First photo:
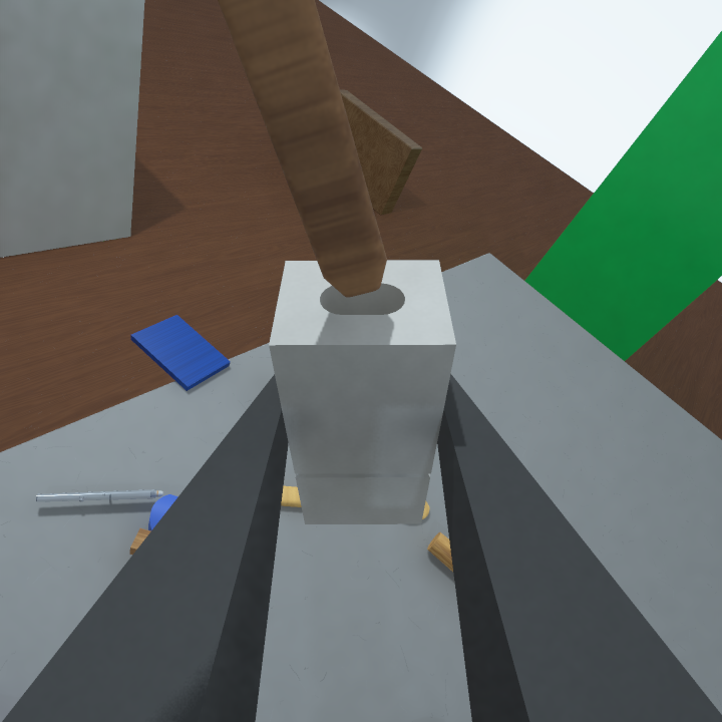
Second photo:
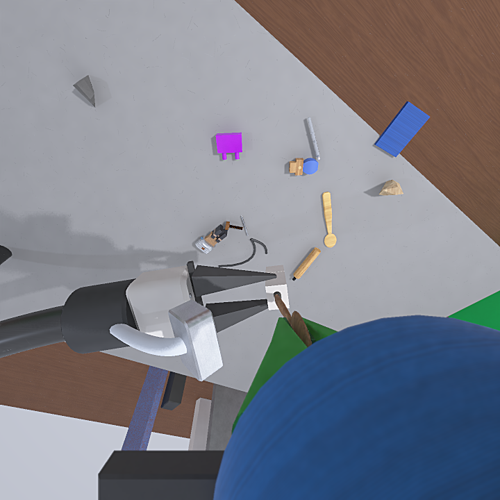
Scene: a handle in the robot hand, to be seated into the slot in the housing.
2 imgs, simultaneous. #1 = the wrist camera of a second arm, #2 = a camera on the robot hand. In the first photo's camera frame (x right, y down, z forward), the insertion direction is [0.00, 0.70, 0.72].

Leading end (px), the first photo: [362, 289]
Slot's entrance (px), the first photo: [362, 298]
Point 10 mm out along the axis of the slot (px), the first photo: [362, 244]
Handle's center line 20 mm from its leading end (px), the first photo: [320, 162]
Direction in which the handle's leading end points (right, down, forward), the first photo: [0.28, 0.75, 0.60]
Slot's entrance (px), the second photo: [277, 297]
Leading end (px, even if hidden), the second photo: [276, 298]
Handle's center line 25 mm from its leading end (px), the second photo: [280, 303]
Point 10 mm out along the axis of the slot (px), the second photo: [277, 302]
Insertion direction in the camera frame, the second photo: [0.08, -0.29, 0.95]
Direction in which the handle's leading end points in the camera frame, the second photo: [0.00, 0.00, 1.00]
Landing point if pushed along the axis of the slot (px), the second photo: [276, 297]
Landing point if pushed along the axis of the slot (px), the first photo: [362, 302]
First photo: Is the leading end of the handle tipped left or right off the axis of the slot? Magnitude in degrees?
16° right
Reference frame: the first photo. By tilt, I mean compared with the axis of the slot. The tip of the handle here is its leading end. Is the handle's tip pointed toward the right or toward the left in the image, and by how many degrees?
Toward the right, 16°
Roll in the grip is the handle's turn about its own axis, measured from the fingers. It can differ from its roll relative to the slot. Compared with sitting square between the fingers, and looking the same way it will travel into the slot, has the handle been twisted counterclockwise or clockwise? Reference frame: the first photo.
counterclockwise
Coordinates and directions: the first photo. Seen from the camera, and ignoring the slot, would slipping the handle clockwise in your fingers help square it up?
Yes
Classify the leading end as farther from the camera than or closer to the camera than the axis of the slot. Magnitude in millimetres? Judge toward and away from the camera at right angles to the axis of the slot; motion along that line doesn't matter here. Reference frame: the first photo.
0.9 mm closer
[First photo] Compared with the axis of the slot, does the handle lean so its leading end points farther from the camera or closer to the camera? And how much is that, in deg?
7° closer
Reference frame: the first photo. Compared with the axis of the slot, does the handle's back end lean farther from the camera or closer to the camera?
Farther
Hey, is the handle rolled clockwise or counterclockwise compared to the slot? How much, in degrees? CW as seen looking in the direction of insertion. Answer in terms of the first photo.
0°
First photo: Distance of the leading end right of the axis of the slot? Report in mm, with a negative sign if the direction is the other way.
0.0
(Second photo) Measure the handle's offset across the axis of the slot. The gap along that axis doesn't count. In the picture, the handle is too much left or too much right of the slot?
Too much left
